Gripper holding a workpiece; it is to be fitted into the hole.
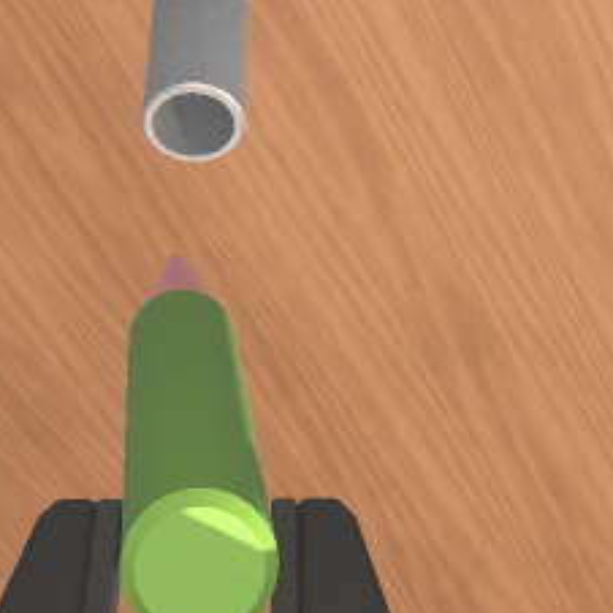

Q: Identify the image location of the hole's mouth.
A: (193, 124)
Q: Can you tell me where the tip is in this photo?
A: (175, 262)
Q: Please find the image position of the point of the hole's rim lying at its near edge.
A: (195, 92)
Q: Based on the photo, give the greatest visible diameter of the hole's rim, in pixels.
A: 83
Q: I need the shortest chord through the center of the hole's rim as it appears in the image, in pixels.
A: 63
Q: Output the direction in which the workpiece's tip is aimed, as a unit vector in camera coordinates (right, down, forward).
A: [-0.05, -0.08, 1.00]
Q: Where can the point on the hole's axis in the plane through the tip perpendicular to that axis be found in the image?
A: (184, 282)
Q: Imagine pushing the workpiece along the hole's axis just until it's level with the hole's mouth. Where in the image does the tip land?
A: (186, 105)
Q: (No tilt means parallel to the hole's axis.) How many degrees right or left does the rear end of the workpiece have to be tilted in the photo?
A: 2° left.
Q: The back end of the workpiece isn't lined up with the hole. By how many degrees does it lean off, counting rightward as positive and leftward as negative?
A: +2°
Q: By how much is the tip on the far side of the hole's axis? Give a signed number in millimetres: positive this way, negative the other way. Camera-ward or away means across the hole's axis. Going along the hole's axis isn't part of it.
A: -4
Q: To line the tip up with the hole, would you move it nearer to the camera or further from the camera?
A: Further
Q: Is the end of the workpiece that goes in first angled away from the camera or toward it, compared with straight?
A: away
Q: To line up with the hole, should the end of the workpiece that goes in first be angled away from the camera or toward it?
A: toward
